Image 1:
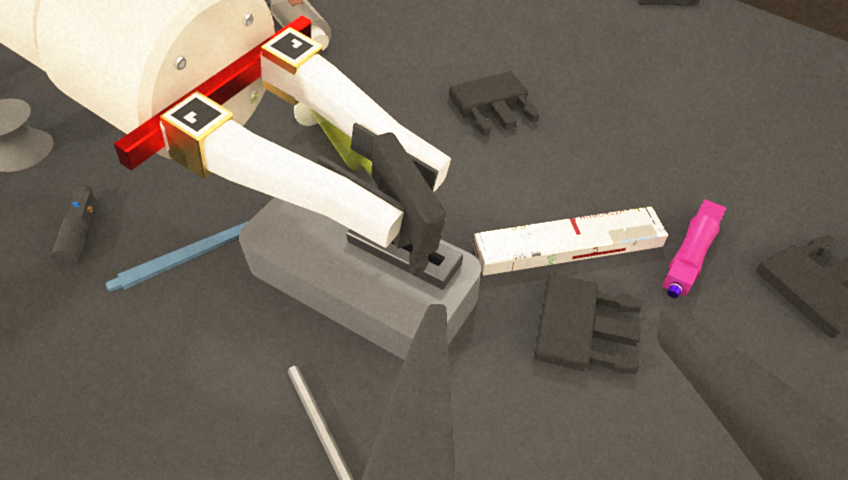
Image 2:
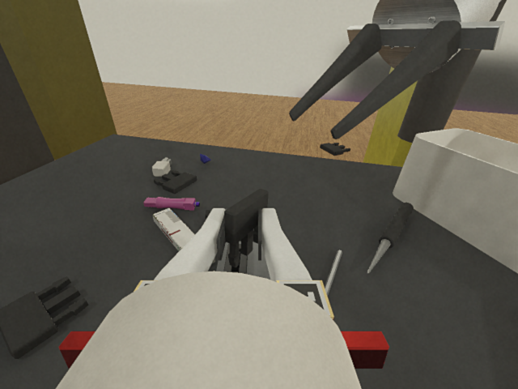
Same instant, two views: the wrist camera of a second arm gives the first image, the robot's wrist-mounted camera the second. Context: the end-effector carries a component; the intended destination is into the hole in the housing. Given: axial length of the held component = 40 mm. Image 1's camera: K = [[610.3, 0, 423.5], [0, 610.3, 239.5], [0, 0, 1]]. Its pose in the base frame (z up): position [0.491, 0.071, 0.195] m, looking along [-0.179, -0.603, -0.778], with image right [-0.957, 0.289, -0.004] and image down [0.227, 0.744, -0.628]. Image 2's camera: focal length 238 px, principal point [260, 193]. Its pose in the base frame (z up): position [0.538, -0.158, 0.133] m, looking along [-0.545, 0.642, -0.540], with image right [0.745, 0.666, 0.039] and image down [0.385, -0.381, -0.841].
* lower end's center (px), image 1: [399, 240]
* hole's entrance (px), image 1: [403, 242]
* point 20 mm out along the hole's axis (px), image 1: [402, 210]
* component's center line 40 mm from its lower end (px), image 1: [409, 174]
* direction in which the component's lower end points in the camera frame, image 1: [-0.12, 0.55, 0.83]
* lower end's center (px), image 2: [246, 252]
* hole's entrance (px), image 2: [235, 267]
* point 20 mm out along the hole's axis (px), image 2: [234, 247]
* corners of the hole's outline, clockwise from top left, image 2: [233, 248], [241, 248], [237, 291], [228, 291]
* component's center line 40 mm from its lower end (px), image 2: [248, 199]
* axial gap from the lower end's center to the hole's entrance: 12 mm
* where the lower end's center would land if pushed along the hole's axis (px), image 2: [246, 264]
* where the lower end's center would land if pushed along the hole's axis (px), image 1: [400, 258]
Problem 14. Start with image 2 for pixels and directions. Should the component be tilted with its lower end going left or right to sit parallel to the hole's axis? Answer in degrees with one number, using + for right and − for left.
1
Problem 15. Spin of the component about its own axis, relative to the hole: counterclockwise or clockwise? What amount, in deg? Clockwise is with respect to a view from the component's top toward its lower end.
clockwise, 30°
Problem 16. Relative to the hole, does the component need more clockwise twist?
No.
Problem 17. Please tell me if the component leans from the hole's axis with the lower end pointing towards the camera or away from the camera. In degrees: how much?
towards, 9°
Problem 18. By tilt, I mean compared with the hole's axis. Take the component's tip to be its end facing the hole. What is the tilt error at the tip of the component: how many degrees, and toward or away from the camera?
9° toward the camera
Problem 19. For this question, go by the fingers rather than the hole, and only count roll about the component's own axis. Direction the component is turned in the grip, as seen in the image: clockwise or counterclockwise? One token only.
clockwise
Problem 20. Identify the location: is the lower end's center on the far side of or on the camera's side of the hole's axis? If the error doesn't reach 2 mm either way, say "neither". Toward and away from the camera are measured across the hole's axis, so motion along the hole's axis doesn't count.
far side
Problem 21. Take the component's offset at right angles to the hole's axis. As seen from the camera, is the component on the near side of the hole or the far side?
far
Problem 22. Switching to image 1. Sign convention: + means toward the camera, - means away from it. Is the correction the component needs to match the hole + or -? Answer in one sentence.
The correction is -.
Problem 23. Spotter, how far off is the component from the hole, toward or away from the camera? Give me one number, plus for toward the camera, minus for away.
+8 mm
